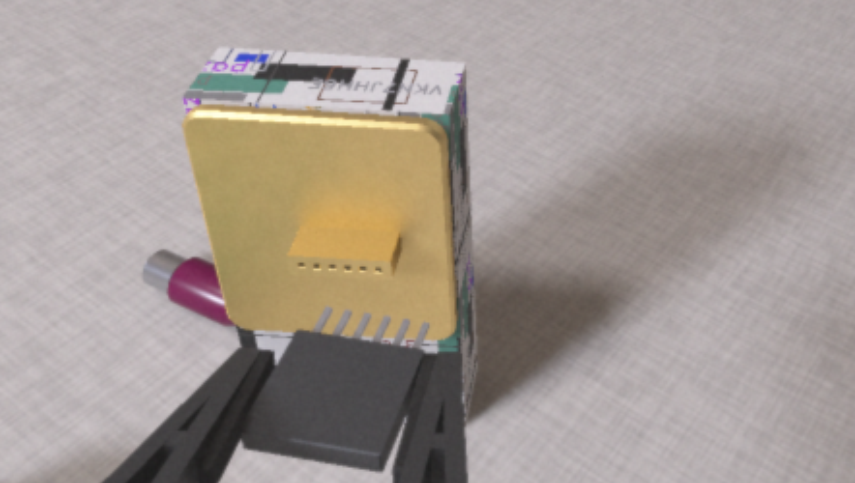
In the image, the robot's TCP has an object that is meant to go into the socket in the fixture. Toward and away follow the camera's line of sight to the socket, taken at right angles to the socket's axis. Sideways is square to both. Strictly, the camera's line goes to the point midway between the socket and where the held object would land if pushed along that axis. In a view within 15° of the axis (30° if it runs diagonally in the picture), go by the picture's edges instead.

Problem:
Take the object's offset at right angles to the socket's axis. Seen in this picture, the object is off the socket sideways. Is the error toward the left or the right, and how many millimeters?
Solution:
Toward the right, 10 mm

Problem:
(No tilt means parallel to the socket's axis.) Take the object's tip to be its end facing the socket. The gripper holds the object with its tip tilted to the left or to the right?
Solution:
The tip is tilted to the right.

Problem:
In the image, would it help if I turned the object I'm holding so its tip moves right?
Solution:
No

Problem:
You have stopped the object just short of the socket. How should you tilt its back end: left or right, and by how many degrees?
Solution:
Right, 7°

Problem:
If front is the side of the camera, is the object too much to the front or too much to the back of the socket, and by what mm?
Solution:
Too much to the front, 39 mm.

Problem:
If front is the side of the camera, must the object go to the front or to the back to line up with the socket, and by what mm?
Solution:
To the back, 39 mm.
